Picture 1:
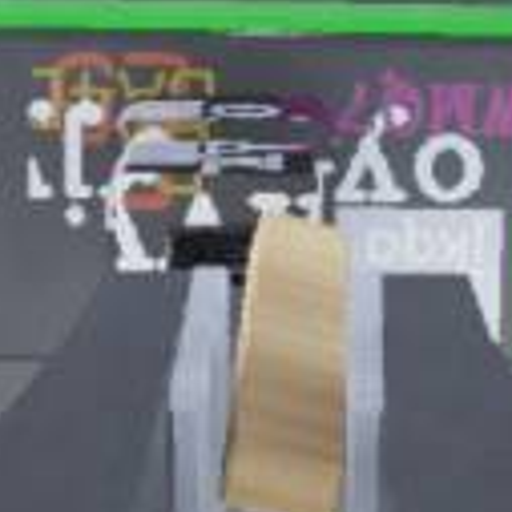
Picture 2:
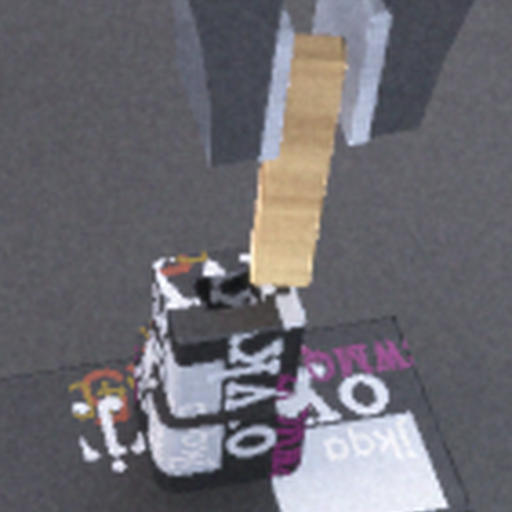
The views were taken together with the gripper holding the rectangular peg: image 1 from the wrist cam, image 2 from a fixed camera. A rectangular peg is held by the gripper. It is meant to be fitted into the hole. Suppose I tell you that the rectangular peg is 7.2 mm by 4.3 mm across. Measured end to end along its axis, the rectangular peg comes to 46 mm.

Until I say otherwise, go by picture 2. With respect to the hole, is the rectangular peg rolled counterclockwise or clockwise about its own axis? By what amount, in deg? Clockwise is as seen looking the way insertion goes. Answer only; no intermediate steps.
clockwise, 15 deg
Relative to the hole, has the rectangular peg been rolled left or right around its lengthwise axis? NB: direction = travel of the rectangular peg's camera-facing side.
left
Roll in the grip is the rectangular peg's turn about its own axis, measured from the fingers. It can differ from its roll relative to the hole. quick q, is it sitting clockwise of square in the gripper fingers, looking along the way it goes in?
yes
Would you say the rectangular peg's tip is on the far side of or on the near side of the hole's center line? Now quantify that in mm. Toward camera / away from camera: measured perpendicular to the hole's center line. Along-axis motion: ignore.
far side, 3.4 mm
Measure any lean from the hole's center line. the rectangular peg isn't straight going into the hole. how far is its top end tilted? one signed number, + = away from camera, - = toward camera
-7°
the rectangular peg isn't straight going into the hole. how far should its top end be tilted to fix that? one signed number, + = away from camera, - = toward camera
+7°
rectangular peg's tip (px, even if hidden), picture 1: (300, 242)
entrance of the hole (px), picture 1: (217, 255)
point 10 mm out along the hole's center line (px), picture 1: (213, 283)
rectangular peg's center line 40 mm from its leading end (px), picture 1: (284, 450)
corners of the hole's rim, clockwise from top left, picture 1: (166, 222), (268, 224), (267, 288), (165, 286)
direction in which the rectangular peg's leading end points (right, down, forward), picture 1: [-0.01, -0.25, 0.97]
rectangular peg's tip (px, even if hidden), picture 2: (279, 272)
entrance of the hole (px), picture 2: (229, 290)
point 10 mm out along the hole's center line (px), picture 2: (233, 239)
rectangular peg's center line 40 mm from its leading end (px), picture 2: (307, 79)
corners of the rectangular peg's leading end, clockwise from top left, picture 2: (253, 259), (304, 262), (305, 285), (253, 282)
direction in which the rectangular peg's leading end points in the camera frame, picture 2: [0.07, 0.61, 0.79]
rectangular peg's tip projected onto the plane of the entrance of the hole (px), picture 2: (278, 274)
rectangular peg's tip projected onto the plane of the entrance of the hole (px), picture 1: (300, 241)
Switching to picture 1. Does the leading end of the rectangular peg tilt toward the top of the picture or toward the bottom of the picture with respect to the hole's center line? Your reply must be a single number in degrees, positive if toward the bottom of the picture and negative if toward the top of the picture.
-7
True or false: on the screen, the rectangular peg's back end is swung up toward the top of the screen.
False
